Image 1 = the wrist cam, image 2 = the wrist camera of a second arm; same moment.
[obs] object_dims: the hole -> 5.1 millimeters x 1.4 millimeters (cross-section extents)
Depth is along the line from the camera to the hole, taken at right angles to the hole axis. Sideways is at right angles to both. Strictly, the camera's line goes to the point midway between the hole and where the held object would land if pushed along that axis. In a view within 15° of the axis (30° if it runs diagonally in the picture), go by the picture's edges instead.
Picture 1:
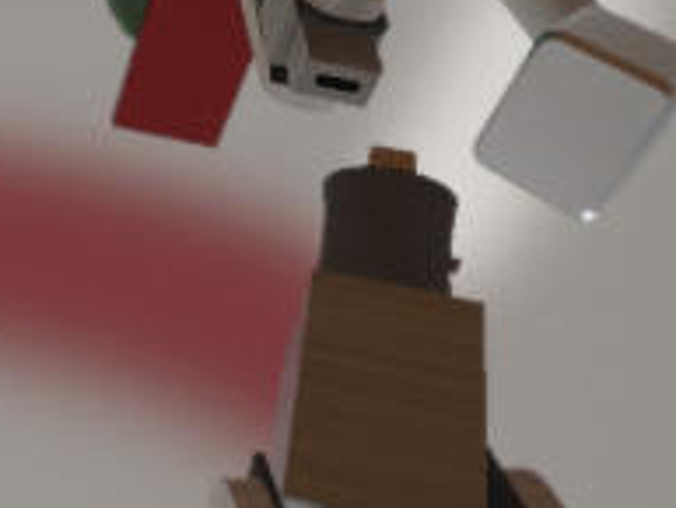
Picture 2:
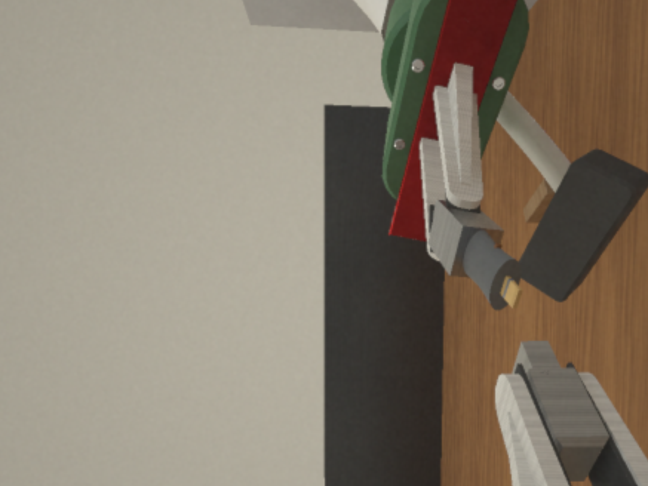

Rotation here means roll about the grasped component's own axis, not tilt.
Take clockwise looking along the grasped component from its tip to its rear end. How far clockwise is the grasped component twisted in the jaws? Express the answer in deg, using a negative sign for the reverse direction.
2
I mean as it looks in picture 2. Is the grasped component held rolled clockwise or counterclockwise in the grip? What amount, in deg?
clockwise, 2 degrees
